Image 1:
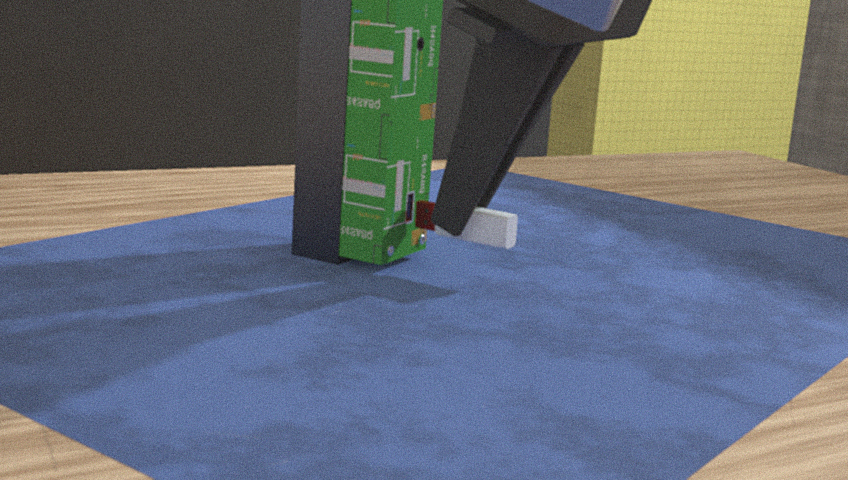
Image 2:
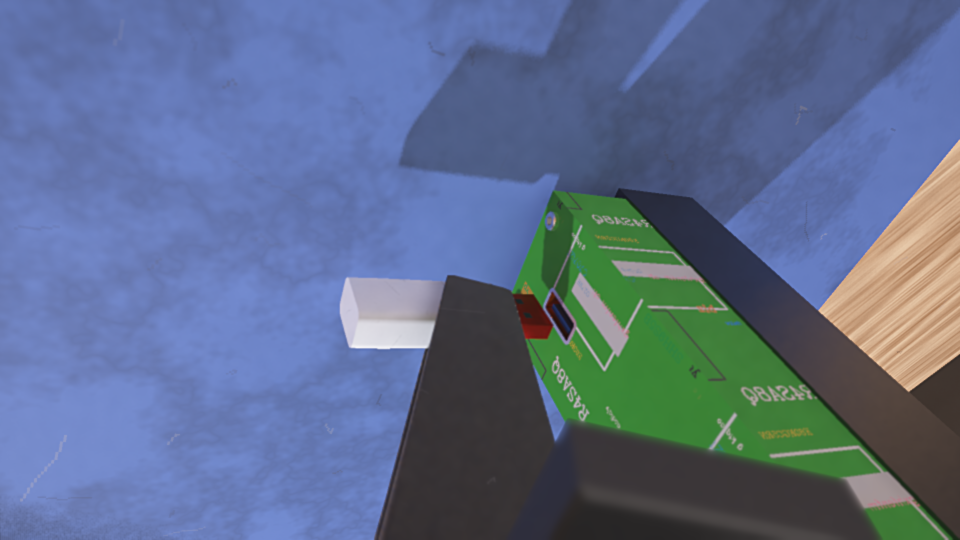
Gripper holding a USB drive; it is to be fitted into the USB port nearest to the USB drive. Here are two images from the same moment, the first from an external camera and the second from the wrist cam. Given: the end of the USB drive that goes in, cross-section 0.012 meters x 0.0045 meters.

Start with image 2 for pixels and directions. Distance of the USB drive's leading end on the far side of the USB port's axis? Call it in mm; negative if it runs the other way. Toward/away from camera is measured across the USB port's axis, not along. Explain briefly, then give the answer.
Image 2: tip at (541, 316), USB port at (559, 315)
Image 1: tip at (417, 213), USB port at (409, 207)
Let g be the gap along the axis, d the offset away from image 2's camera, and s the offset downward in image 2
s ≈ 0.2 mm
In image 2 it looks 4.3 mm out along the axis: 0.84 g + 0.54 d = 4.3
In image 1 it looks 1.9 mm across the axis (down is positive): 0.6 d - 0.8 s = 1.9
Solving: g = 2.9 mm, d = 3.4 mm
Final answer: 3.4
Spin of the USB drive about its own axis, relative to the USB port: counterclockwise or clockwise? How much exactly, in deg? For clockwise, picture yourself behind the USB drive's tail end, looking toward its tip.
counterclockwise, 1°
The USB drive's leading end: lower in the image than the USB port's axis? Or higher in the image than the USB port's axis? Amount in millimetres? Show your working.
Tip at (541, 316), USB port at (559, 315)
Gap along the axis ≈ 2.9 mm
Pushed straight in, it lands at (551, 316)
Its miss has a component of 1.0 px down in the image
Scale that way ≈ 4.2 px/mm
Offset = 1.0 / 4.2 = 0.2 mm
Final answer: lower, 0.2 mm
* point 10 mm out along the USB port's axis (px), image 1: (429, 211)
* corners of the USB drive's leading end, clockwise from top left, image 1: (415, 201), (421, 199), (419, 225), (414, 227)
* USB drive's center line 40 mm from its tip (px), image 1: (497, 229)
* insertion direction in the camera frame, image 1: [-0.86, -0.18, 0.48]
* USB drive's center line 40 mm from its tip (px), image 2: (379, 312)
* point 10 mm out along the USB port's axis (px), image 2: (522, 314)
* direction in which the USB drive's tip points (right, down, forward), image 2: [0.90, 0.05, 0.43]
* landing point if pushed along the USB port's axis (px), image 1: (412, 212)
